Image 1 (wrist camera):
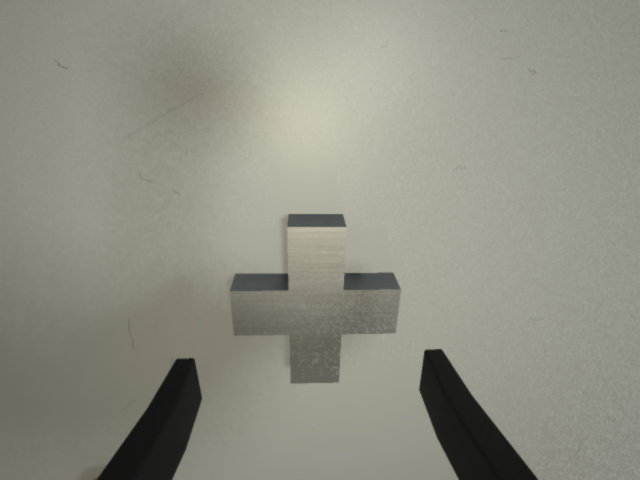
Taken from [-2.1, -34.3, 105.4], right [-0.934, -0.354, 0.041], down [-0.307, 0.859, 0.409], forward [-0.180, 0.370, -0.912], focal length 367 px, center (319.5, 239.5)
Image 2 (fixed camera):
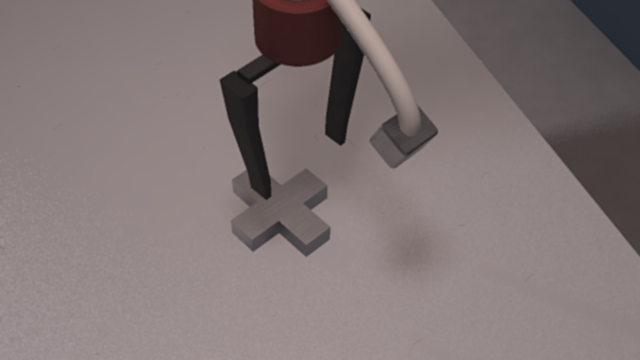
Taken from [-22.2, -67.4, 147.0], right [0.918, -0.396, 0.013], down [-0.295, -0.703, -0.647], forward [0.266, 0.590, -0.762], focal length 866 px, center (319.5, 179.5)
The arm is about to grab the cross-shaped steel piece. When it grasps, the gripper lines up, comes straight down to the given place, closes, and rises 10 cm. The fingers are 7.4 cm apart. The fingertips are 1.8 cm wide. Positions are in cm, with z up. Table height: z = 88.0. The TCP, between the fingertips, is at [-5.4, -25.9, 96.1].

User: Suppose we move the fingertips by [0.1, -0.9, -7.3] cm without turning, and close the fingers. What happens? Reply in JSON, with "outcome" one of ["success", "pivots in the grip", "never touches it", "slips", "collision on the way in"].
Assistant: {"outcome": "success"}

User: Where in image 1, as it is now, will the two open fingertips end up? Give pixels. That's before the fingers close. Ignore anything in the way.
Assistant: [237, 256] and [384, 252]

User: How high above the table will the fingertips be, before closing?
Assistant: 0.8 cm

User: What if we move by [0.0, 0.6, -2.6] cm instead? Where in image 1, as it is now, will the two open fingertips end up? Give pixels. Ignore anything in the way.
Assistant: [211, 341] and [395, 335]

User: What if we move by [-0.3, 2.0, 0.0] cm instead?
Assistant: [195, 422] and [404, 414]
